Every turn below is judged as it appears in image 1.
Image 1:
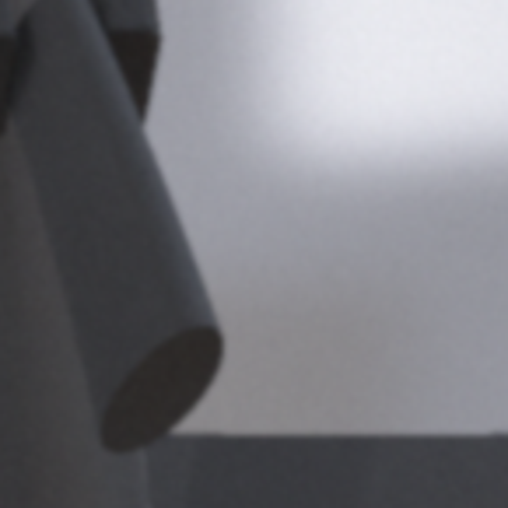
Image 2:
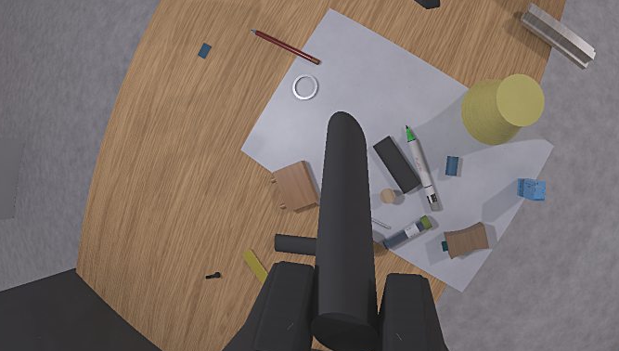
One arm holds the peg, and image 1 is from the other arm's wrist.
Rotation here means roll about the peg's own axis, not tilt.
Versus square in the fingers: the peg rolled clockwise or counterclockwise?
Clockwise
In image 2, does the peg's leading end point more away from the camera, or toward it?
Away
